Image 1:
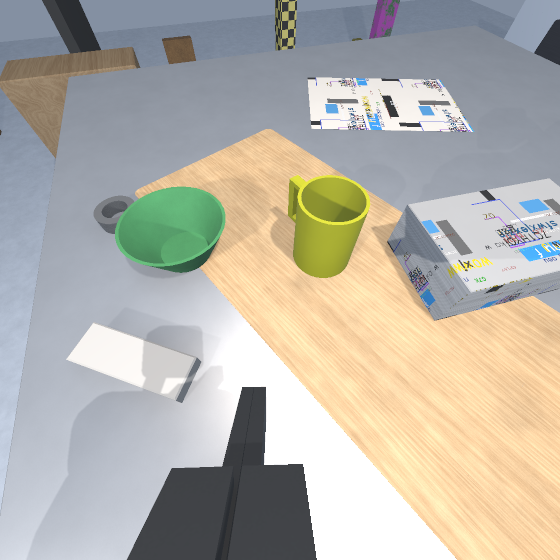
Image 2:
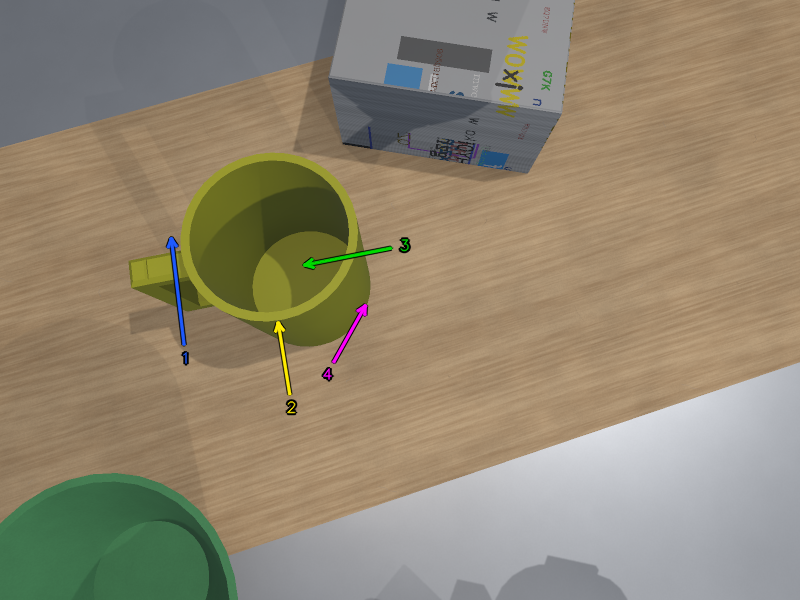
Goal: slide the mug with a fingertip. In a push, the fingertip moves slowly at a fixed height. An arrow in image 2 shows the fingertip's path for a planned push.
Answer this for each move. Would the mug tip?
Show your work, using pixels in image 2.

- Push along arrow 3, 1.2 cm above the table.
Center of mass: (282, 270)
Path: (390, 248) to (304, 265)
The push is 1.2 cm up, and the edge of the base is 2.8 cm past the center of mass.
Tipping takes table friction over about 2.3, and most tables have less.
Answer: No
